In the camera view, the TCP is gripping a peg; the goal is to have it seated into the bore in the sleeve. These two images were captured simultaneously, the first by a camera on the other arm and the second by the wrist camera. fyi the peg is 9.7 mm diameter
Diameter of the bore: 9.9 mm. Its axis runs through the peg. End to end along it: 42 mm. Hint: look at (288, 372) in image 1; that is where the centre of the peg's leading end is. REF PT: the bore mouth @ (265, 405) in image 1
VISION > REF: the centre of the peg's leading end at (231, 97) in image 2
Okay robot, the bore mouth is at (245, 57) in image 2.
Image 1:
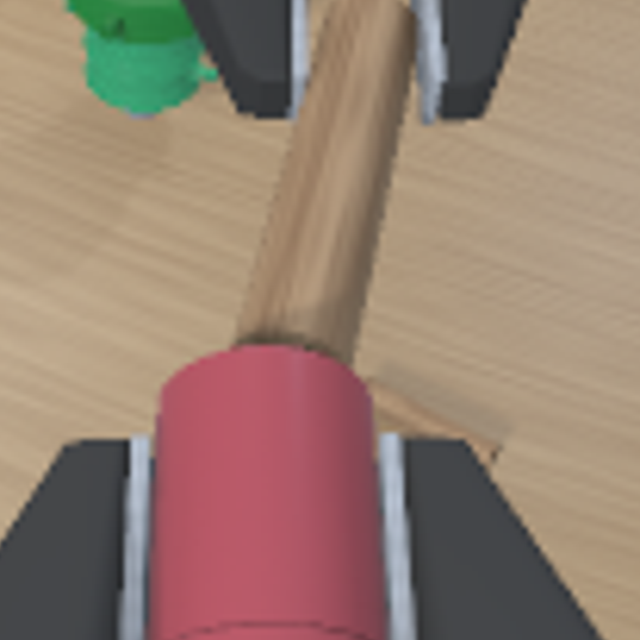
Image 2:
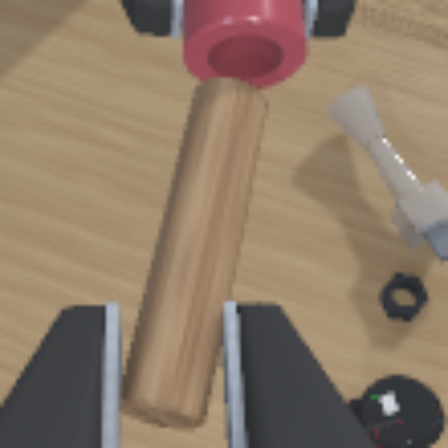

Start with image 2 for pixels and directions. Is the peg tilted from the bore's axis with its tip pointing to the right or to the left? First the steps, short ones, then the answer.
Tip at (231, 97)
30 mm back along its center line: (183, 314)
If it were straight, that would be at (241, 320)
The difference has a component of 58.0 px to the left
At about 8.98 px/mm, that's 58.0 / 8.98 = 6.5 mm
Its tail end leans asin(6.5 / 30) = 13° that way, so its tip points to the right
Answer: Right
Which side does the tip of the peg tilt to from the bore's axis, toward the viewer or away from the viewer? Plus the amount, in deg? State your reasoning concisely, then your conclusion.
If it were straight, the peg would be seen about 57° from end-on
It's seen about 56° from end-on
Its tail end leans 57 - 56 = 1° toward the viewer, so its tip points away from the viewer
Answer: 1 deg away
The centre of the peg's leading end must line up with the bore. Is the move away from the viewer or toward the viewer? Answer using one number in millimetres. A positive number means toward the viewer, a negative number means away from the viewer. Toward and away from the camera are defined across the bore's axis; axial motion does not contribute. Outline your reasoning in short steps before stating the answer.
Image 2: tip at (231, 97), bore at (245, 57)
Image 1: tip at (288, 372), bore at (265, 405)
Let g be the gap along the axis, d the offset away from image 2's camera, and s the offset to the right in image 2
s ≈ -2.1 mm
In image 2 it looks 4.9 mm out along the axis: 0.81 g + 0.58 d + 0.01 s = 4.9
In image 1 it looks 2.6 mm out along the axis: 0.83 g - 0.55 d + 0.07 s = 2.6
Solving: g = 4.6 mm, d = 2.0 mm
Answer: +2.0
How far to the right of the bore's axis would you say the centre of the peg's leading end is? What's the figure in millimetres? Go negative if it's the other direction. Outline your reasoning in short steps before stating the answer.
Tip at (231, 97), bore at (245, 57)
Gap along the axis ≈ 4.6 mm
Pushed straight in, it lands at (229, 67)
Its miss has a component of 16.0 px to the left
Scale that way ≈ 7.7 px/mm
Offset = 16.0 / 7.7 = 2.1 mm
Answer: -2.1
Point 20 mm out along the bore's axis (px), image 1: (263, 207)
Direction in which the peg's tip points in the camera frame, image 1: [-0.20, 0.61, -0.77]
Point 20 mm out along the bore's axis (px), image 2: (253, 196)
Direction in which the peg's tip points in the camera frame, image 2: [0.19, -0.75, 0.63]
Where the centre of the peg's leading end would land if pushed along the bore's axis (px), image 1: (289, 421)
